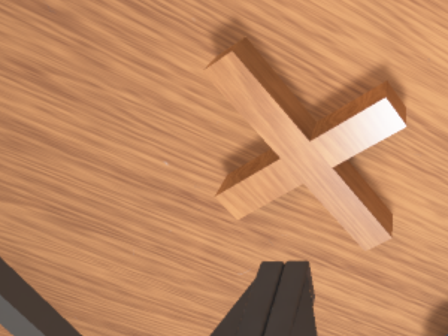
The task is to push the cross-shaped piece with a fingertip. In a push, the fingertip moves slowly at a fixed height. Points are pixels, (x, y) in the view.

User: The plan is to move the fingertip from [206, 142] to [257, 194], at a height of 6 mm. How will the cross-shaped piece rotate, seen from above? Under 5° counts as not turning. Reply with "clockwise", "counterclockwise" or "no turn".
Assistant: counterclockwise
